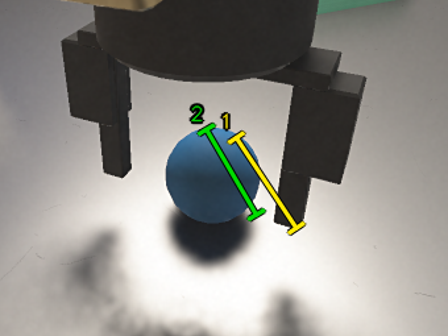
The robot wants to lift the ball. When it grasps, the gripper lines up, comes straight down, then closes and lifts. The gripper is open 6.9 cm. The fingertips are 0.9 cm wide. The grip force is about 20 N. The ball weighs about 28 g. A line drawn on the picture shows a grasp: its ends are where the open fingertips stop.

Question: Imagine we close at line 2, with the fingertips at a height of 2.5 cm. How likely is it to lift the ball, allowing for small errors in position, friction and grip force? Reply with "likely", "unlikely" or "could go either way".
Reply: likely
